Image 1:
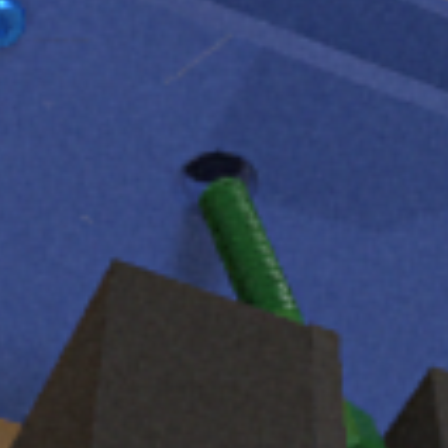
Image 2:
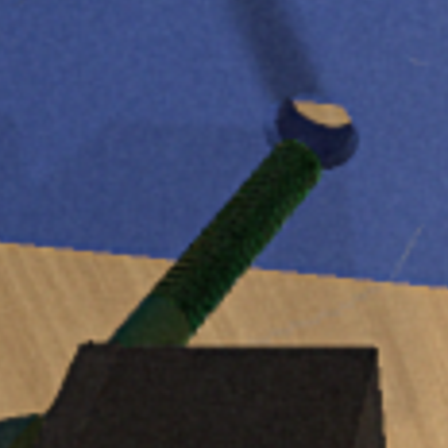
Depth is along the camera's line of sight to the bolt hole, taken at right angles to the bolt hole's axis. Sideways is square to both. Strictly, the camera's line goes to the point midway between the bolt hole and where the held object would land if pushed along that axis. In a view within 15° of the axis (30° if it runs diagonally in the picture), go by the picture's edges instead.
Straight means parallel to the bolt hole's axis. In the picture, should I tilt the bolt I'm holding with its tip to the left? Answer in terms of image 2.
Yes
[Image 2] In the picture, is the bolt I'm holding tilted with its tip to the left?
No
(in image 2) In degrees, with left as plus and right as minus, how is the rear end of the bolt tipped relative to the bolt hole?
+14°
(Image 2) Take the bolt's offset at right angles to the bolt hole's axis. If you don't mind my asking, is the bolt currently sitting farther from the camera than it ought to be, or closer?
farther
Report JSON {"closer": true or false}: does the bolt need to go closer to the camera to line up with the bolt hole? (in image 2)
{"closer": true}
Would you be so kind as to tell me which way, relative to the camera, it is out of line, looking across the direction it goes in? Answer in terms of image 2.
Away from the camera
